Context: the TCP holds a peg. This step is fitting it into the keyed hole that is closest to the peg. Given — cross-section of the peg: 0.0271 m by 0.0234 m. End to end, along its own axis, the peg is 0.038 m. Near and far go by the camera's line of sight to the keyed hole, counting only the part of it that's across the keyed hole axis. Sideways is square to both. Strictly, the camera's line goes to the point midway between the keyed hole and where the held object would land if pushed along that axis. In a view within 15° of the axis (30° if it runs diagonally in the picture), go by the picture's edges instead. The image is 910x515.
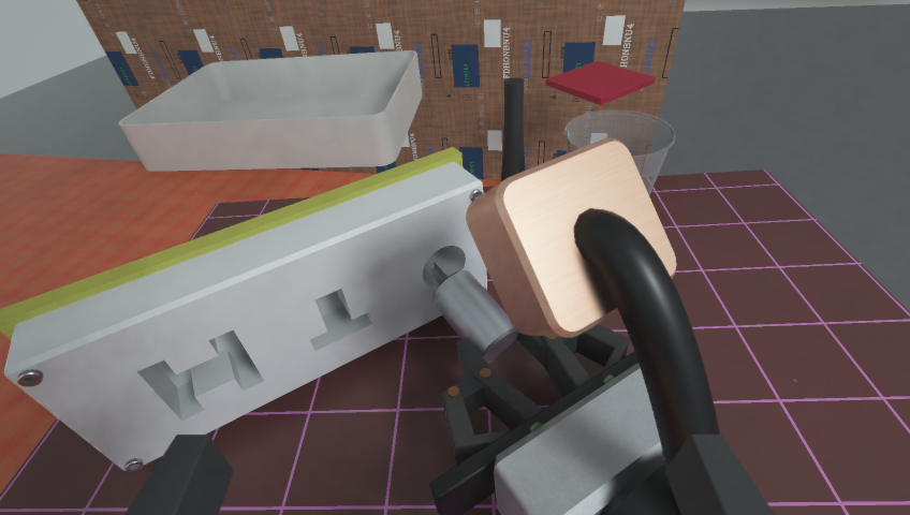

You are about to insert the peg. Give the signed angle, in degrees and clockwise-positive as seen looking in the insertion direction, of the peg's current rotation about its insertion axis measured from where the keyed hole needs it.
+11°

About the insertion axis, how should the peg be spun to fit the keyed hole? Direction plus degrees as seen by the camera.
CCW 11°

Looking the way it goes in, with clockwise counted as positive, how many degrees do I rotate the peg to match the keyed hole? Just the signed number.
-11

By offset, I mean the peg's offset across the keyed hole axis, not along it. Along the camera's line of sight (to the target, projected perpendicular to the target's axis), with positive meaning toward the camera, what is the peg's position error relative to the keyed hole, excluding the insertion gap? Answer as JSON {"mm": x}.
{"mm": -8}

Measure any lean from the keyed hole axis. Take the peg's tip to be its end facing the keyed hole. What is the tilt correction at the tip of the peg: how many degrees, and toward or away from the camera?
17° away from the camera
